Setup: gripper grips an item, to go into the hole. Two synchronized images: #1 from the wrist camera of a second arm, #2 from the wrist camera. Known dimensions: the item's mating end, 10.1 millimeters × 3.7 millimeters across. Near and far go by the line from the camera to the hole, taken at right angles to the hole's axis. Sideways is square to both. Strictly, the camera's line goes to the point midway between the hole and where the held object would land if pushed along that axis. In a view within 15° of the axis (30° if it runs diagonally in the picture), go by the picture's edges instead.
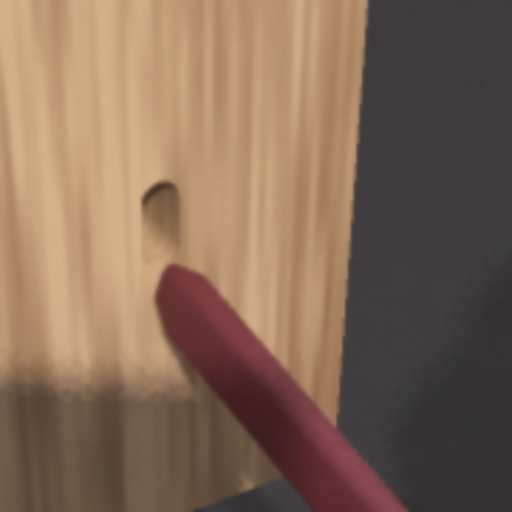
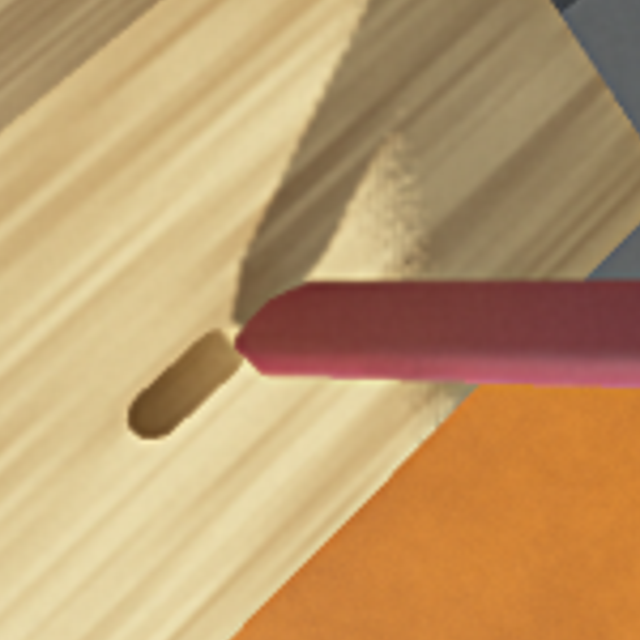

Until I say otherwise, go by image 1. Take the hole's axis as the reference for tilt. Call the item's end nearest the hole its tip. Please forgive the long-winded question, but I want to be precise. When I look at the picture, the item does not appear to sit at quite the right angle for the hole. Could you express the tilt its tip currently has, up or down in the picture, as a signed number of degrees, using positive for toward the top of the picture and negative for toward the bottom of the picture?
+4°

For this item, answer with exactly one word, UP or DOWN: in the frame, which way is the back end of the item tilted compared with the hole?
DOWN

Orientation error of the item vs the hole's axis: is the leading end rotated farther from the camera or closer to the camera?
closer

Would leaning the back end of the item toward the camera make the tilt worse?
No

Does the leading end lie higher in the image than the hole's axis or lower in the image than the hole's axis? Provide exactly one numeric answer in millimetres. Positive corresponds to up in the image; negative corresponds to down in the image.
-4

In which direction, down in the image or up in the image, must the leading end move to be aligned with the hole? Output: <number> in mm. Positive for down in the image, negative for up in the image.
-4

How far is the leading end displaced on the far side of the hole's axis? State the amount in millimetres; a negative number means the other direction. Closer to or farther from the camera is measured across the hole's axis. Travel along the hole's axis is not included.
6

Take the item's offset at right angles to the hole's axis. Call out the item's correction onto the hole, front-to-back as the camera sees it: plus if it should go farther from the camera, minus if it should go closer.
-6 mm

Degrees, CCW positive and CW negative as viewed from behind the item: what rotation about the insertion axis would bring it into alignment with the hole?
6°

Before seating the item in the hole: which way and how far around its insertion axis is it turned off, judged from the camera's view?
clockwise 6°

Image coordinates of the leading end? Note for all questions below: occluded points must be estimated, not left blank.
[165, 282]

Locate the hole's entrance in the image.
[160, 225]

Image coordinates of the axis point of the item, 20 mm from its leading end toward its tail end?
[268, 403]

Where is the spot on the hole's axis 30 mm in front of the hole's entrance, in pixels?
[304, 362]

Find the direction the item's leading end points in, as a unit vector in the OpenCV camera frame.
[-0.60, -0.71, 0.38]

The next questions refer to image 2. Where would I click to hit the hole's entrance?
[187, 384]

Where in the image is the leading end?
[260, 326]

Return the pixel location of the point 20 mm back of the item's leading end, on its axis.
[436, 329]

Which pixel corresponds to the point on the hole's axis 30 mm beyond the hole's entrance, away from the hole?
[410, 509]

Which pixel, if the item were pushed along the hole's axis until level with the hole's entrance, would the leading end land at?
[253, 322]

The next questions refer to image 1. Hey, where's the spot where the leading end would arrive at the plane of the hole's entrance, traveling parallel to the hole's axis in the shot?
[161, 278]
